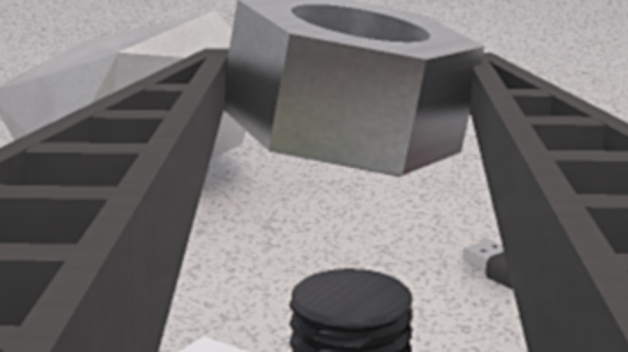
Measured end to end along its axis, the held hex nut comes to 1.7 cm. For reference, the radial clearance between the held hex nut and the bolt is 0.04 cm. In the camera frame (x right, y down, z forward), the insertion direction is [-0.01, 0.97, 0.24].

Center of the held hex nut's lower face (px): (339,131)
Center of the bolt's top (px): (351,292)
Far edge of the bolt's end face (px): (351,268)
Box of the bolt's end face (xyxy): [294, 268, 409, 318]
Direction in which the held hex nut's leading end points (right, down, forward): [-0.18, 0.95, 0.24]
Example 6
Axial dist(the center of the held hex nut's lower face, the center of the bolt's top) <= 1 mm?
No
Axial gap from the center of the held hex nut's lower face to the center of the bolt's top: 27 mm
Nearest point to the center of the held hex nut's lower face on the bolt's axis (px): (354,129)
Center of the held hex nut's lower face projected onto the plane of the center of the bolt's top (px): (337,295)
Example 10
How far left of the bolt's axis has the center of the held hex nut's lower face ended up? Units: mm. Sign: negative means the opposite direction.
2
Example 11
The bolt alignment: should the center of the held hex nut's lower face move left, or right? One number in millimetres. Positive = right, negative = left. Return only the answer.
2
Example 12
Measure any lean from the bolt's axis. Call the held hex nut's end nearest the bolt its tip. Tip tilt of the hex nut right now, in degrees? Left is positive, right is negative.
+9.8°
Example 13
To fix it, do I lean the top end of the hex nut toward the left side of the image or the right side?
Left side
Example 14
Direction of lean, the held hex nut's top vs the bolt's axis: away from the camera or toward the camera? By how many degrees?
0.0 degrees
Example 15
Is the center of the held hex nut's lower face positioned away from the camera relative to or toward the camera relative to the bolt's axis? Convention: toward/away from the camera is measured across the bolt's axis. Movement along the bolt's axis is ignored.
Toward
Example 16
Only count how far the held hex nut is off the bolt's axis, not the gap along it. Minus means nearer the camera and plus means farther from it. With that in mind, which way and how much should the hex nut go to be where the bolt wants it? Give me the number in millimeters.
+1 mm
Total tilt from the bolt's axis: 9.8 degrees
